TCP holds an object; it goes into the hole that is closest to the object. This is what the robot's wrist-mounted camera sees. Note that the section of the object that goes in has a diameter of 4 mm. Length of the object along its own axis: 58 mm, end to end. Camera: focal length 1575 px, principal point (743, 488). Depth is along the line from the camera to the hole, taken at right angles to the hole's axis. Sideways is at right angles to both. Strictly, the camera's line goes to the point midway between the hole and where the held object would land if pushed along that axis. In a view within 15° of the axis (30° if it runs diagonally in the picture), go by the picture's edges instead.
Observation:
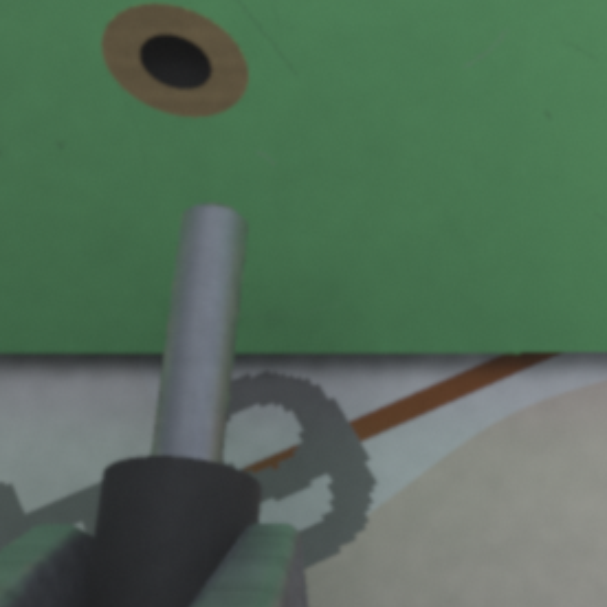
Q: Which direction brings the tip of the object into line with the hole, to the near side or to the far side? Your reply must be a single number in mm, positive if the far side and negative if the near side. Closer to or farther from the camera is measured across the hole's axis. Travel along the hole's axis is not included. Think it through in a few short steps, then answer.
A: Leading end at (216, 213), hole at (175, 62)
Gap along the axis ≈ 9.5 mm
Pushed straight in, it lands at (243, 112)
Its miss has a component of 25.3 px to the far side
Scale that way ≈ 11.38 px/mm
Offset = 25.3 / 11.38 = 2.2 mm
Final answer: -2.2
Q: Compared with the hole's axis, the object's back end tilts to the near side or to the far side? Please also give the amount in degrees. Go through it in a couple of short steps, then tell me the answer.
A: Leading end at (216, 213)
20 mm back along its center line: (179, 515)
If it were straight, that would be at (147, 470)
The difference has a component of 46.9 px to the far side
At about 9.82 px/mm, that's 46.9 / 9.82 = 4.8 mm
Its back end leans asin(4.8 / 20) = 14° that way, so its leading end points to the near side
Final answer: 14° to the far side
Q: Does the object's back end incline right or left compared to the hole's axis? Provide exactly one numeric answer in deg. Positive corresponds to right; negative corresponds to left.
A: 7
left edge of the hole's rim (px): (139, 49)
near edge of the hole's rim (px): (182, 36)
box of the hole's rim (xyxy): [139, 33, 211, 89]
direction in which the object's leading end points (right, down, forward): [-0.01, -0.94, 0.35]
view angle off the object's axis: 61°
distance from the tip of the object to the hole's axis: 5.2 mm
